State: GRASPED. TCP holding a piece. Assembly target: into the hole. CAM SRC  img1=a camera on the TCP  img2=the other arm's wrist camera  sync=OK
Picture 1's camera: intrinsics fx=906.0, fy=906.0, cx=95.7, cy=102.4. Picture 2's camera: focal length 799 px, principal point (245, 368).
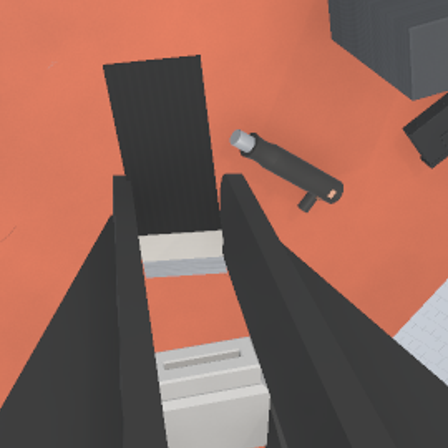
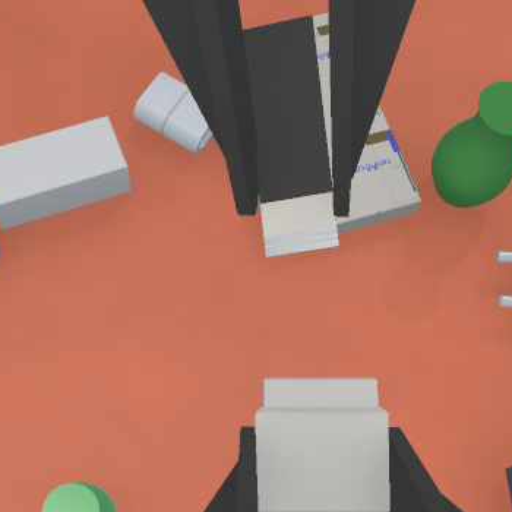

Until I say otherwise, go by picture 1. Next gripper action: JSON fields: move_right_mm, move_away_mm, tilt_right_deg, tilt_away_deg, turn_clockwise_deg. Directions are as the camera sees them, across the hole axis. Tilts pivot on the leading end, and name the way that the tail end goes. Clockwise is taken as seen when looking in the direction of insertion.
{"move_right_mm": 2.7, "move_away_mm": 0.9, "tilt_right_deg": 6, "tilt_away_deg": 2, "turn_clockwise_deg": -13}
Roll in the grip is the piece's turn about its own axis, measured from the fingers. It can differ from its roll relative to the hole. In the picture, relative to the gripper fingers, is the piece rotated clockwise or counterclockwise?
It's rotated clockwise.
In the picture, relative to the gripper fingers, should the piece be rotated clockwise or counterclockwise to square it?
It should be rotated counterclockwise.
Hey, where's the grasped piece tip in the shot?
(186, 273)
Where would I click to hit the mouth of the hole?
(202, 359)
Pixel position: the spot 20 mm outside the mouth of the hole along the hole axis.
(202, 283)
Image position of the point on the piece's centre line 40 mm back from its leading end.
(154, 82)
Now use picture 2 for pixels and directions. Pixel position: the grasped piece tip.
(302, 251)
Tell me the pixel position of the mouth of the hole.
(318, 379)
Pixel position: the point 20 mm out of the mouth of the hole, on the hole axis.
(318, 269)
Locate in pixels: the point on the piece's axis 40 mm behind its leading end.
(279, 42)
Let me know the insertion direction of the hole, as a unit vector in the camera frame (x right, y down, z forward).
[0.00, 0.99, -0.11]
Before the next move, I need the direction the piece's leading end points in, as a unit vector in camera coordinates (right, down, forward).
[0.10, 0.99, -0.10]
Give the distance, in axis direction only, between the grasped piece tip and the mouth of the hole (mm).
23.3 mm
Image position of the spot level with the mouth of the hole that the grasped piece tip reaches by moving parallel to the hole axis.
(303, 379)
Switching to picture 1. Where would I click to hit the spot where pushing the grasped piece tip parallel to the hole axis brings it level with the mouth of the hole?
(187, 363)
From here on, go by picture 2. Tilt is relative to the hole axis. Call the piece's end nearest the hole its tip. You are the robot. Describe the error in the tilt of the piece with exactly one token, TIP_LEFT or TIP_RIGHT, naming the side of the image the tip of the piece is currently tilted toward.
TIP_RIGHT
